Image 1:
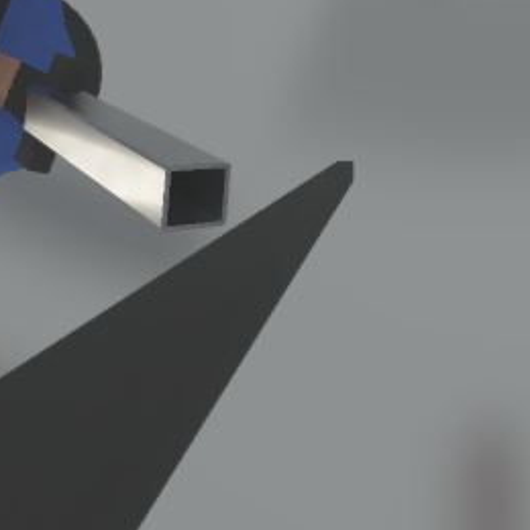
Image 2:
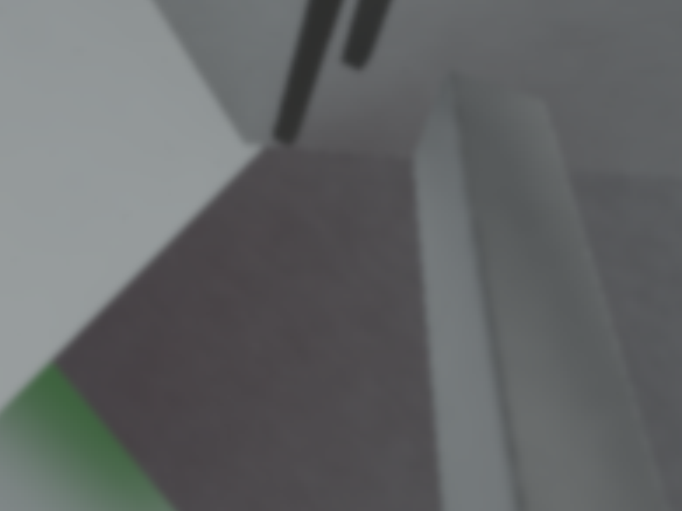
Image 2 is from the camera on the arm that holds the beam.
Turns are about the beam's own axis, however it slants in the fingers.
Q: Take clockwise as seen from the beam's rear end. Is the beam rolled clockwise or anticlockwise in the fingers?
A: Clockwise
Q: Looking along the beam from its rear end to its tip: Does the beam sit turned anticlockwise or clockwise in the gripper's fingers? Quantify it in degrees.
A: Clockwise, 16°
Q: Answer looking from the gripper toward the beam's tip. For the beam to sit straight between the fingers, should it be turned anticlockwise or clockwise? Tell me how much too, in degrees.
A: Anticlockwise, 16°
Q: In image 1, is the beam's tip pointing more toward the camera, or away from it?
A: Toward
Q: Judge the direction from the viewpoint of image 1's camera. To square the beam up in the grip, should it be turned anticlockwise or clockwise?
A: Clockwise
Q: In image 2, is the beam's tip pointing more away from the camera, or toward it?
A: Away
